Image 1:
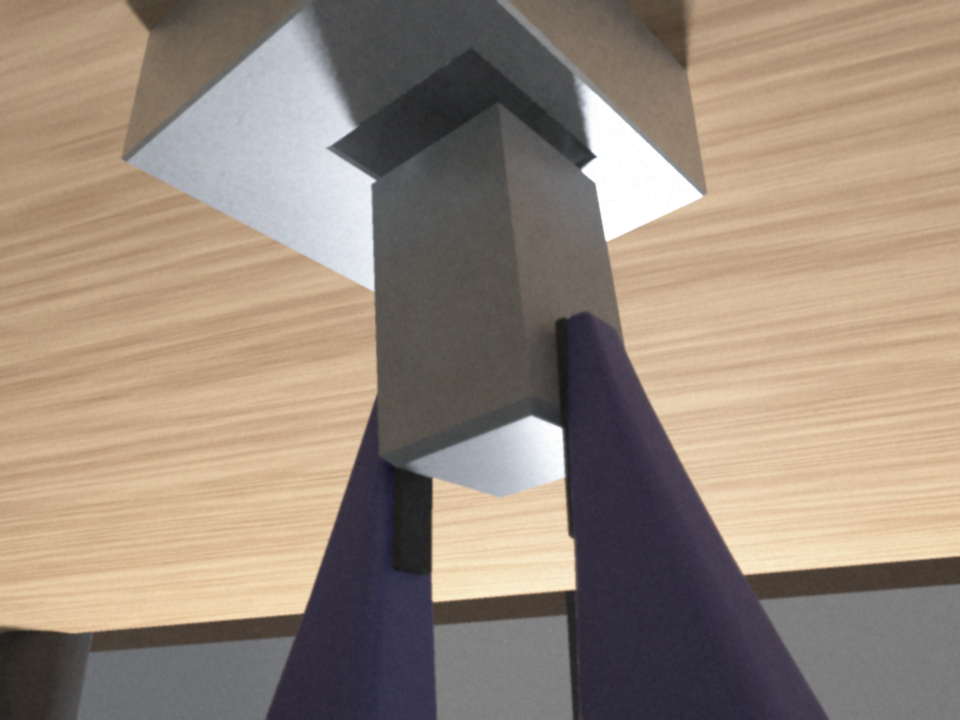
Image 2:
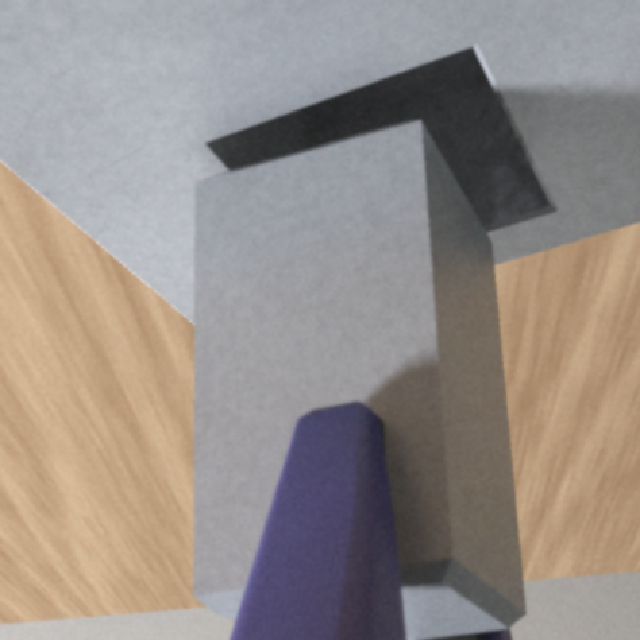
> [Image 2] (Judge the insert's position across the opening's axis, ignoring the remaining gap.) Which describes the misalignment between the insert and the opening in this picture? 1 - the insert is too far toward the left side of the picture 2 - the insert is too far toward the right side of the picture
1
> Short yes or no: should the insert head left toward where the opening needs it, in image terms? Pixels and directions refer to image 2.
No
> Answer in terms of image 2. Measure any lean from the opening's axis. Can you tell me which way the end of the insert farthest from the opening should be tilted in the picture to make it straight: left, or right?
Right
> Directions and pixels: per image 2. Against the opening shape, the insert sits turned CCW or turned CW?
CW
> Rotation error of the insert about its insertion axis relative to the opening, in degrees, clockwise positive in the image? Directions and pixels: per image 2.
+2
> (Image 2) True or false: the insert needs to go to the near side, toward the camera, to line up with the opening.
True
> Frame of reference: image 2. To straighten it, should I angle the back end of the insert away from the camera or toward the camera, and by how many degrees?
Toward the camera, 3 degrees
